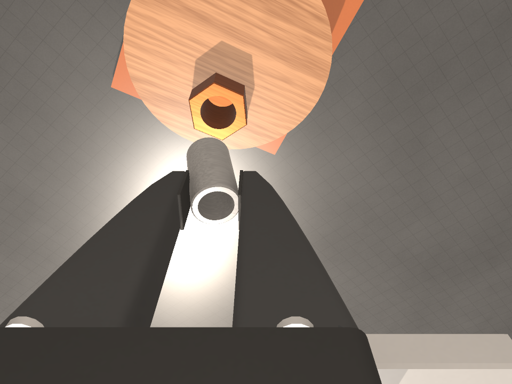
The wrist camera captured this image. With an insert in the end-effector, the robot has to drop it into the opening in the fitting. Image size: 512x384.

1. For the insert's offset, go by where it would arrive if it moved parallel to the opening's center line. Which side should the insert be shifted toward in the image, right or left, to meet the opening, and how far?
Right, 1 mm
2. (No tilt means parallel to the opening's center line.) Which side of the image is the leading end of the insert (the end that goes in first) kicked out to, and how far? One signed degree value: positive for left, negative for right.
10°
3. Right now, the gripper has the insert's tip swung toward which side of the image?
Left
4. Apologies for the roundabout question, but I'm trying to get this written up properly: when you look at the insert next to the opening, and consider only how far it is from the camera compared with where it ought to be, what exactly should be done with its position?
Move it farther from the camera
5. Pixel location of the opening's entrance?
(218, 112)
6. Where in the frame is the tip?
(208, 156)
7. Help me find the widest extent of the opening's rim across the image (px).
36 px
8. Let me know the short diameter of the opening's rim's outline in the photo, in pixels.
33 px
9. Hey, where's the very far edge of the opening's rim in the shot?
(215, 128)
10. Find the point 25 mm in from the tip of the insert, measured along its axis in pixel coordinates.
(215, 202)
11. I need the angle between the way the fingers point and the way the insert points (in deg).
14 degrees
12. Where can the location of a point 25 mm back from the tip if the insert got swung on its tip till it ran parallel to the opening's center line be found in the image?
(199, 201)
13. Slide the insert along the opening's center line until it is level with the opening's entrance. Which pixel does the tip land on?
(218, 102)
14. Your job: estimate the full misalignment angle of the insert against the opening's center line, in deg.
10 degrees
